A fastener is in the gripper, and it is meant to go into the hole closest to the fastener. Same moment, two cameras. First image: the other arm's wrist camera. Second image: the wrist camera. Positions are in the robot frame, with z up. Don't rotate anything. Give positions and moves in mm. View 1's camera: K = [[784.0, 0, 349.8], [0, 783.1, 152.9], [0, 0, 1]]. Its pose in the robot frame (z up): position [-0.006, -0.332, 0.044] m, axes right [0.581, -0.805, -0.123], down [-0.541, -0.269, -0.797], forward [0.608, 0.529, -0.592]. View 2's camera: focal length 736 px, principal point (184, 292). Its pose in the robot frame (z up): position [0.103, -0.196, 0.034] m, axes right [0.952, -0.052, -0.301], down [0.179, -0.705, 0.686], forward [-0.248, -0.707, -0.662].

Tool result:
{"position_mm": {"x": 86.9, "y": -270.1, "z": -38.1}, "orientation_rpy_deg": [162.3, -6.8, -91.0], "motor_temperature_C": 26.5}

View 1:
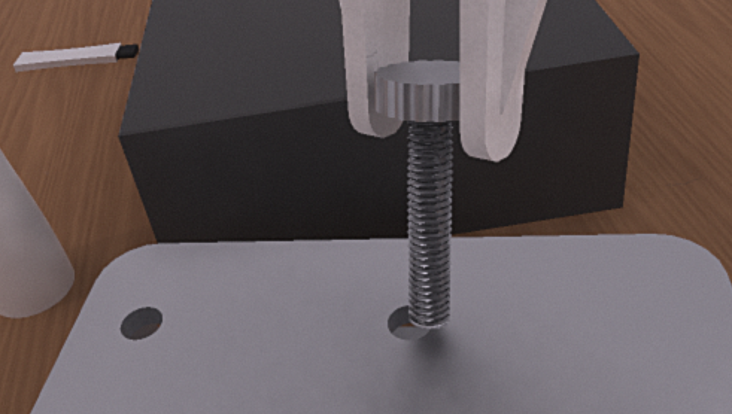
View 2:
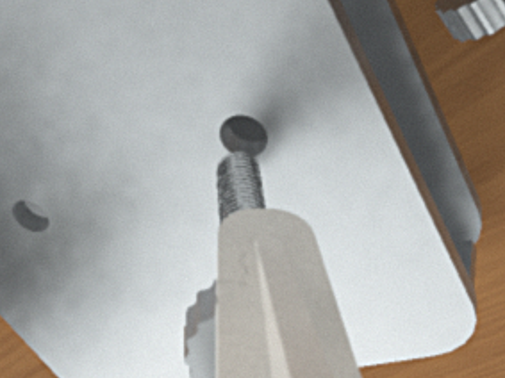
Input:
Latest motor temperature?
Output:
26.5 C
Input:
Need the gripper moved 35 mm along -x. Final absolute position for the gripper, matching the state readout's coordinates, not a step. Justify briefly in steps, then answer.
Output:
Now at {"x": 86.9, "y": -270.1, "z": -38.1}
Move by {"x": -35.0, "y": 0.0, "z": 0.0}
x: 86.9 - 35.0 = 51.9
y: -270.1 + 0.0 = -270.1
z: -38.1 + 0.0 = -38.1
Final answer: {"x": 51.9, "y": -270.1, "z": -38.1}
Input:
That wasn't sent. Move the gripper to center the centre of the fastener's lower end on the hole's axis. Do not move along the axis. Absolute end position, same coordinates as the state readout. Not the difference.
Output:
{"x": 87.0, "y": -265.4, "z": -38.1}
